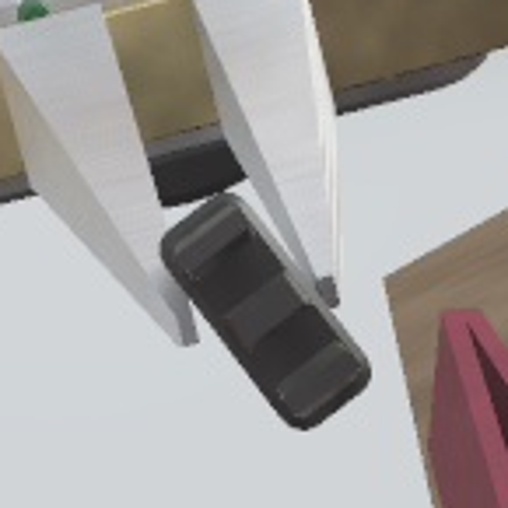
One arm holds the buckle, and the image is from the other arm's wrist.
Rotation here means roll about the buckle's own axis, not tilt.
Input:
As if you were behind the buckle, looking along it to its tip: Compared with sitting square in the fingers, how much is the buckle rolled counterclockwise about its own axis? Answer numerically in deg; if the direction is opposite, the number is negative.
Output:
-23
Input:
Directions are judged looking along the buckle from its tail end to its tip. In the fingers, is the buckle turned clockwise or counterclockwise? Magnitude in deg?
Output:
Clockwise, 23°
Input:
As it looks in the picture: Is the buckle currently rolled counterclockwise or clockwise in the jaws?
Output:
Counterclockwise
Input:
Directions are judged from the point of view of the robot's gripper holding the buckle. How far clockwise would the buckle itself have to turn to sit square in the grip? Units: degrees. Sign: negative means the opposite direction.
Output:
-23
